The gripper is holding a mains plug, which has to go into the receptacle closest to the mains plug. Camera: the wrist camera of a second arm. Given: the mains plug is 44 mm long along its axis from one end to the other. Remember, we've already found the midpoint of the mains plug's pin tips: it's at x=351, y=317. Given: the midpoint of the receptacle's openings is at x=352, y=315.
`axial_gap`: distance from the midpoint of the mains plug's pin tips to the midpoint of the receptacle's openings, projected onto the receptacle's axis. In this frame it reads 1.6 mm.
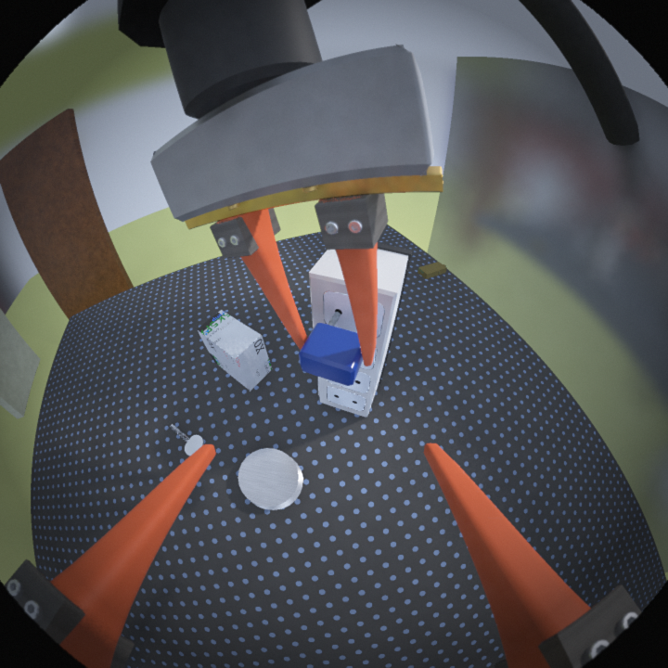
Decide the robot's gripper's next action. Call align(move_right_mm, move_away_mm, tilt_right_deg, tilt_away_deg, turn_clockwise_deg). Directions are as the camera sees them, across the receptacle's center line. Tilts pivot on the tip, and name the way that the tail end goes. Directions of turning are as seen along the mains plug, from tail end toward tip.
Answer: align(-0.1, -0.4, 0, 0, 0)
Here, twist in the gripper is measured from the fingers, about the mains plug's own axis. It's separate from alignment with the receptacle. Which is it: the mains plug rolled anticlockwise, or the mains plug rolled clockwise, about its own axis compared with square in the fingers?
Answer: Clockwise
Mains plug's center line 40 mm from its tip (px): x=328, y=365
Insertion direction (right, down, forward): [0.35, -0.69, 0.63]
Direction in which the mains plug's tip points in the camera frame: [0.36, -0.69, 0.63]
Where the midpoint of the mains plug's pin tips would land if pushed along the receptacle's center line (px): x=352, y=316
